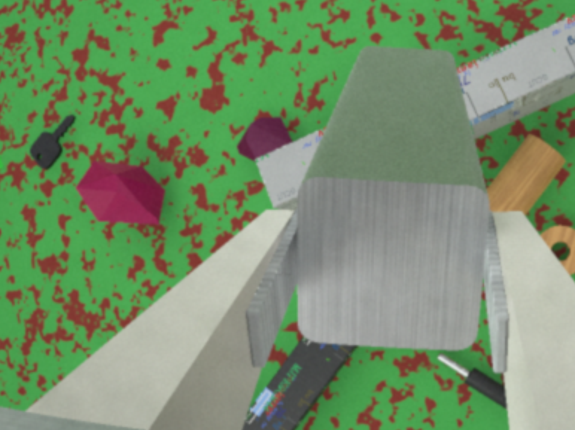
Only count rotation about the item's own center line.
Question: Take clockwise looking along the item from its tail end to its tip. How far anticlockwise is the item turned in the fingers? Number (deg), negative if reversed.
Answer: -4
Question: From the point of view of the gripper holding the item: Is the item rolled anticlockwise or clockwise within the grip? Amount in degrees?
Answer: 4° clockwise
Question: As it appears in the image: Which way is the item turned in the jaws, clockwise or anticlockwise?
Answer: clockwise
